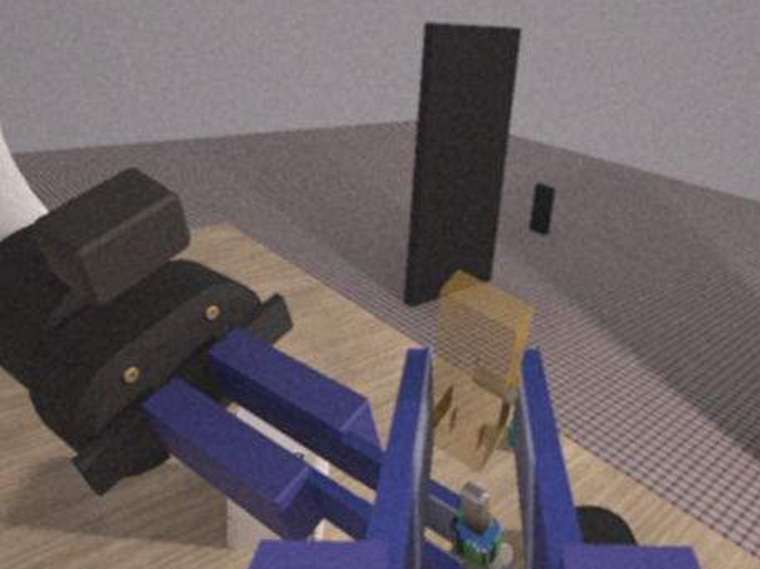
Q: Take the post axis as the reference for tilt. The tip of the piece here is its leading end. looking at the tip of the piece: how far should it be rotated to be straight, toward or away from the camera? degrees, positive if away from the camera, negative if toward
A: -5°

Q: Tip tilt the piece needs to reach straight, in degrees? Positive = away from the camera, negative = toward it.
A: -5°

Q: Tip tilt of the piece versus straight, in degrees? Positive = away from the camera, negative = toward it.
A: +5°

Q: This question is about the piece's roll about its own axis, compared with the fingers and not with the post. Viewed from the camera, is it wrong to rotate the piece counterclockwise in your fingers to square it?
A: No

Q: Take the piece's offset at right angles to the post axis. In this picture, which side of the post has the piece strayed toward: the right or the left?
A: It has strayed toward the left.

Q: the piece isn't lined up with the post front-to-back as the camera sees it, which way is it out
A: forward, toward the camera

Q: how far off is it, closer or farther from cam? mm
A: closer, 3.4 mm

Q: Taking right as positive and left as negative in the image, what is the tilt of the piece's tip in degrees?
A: -6°

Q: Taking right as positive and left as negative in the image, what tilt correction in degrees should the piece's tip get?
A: 6°

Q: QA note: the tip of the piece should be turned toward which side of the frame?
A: Right
